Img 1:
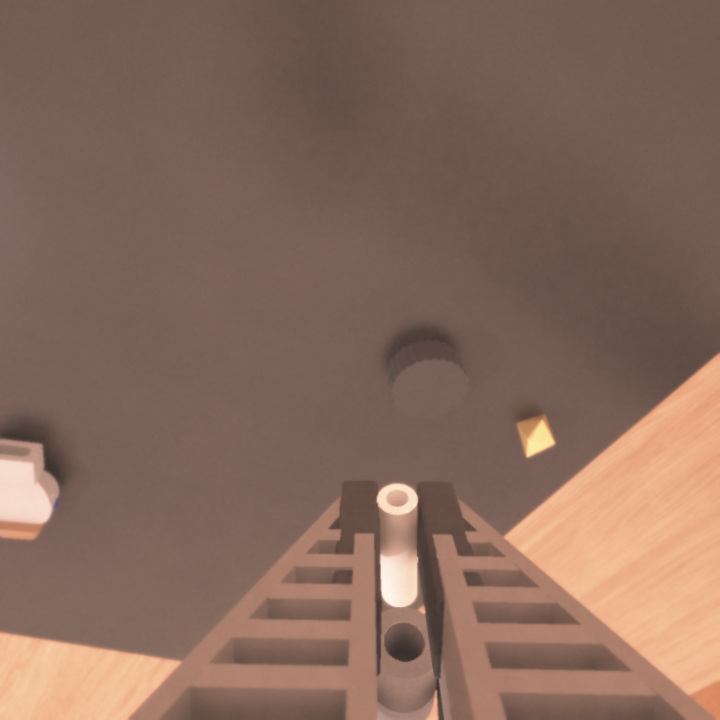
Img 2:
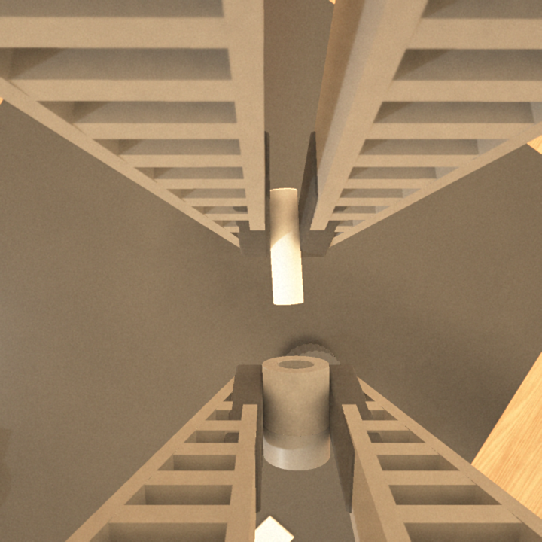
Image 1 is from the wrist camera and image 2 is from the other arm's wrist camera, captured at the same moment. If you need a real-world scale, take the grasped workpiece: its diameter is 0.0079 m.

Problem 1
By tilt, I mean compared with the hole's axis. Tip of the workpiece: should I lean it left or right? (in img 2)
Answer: Left.

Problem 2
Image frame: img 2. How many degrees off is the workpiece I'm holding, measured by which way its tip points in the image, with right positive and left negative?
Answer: 3°

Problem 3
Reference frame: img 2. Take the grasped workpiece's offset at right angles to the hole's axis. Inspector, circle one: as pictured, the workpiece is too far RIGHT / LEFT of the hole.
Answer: Left

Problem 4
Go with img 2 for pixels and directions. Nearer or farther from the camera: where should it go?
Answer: nearer

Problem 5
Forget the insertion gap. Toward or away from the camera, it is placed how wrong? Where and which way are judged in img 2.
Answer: Too far away from the camera

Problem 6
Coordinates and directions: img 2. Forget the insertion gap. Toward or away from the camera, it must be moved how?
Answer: Toward the camera
